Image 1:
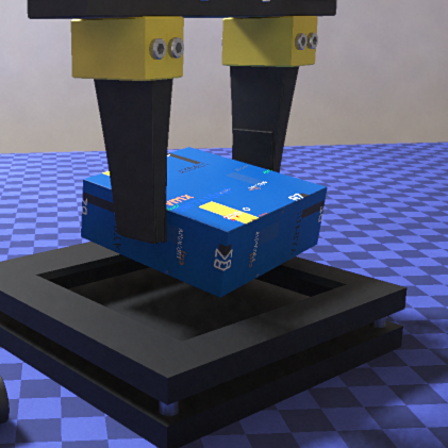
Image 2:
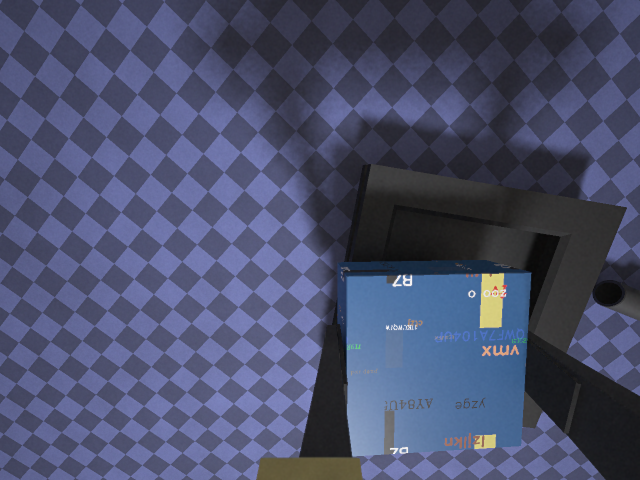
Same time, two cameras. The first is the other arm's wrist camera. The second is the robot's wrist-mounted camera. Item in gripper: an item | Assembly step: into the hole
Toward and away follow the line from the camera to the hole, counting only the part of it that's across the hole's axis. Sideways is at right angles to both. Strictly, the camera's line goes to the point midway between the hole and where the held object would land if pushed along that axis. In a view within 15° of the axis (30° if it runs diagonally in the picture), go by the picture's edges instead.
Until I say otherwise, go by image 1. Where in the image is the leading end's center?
(199, 241)

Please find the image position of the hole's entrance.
(186, 279)

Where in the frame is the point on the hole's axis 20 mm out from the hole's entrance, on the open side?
(187, 219)

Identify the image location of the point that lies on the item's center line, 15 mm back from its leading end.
(203, 201)

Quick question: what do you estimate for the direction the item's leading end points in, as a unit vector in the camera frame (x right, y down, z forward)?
[-0.04, 0.92, 0.39]

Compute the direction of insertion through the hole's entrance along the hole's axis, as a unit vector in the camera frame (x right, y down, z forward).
[0.02, 0.97, 0.26]

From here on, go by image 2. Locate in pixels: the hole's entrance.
(459, 302)

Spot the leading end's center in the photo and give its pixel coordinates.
(411, 334)

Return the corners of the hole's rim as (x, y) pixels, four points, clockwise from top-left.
(398, 210), (565, 237), (511, 381), (363, 360)

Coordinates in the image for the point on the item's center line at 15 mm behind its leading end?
(428, 354)

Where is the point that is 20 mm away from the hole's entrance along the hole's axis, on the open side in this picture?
(488, 330)

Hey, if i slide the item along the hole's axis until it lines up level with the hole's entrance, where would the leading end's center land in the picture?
(406, 325)

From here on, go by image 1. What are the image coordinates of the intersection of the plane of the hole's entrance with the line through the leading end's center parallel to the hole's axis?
(199, 258)

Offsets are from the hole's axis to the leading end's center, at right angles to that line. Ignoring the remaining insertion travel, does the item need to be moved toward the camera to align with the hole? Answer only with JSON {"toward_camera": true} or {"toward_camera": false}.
{"toward_camera": true}

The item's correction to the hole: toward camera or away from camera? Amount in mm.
Toward camera, 23.3 mm.

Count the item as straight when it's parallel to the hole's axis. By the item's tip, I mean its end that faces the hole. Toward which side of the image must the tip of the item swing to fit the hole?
Right

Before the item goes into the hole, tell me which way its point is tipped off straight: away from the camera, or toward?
Away

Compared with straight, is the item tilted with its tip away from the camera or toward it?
It's tilted with its tip away from the camera.

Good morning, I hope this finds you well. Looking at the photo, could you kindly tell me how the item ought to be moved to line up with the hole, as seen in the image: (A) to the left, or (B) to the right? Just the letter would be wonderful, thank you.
A

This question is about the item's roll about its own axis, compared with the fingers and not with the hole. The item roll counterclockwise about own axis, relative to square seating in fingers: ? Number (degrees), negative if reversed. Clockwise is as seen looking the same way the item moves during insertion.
0

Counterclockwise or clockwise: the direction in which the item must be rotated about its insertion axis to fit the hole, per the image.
clockwise

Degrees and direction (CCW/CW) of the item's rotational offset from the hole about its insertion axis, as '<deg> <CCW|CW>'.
9 CCW

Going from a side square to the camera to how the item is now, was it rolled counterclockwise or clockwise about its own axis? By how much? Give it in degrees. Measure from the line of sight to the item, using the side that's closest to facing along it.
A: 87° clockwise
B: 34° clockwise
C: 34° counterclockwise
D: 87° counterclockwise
B

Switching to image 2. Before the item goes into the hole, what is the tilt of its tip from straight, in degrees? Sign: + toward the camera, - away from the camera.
-4°
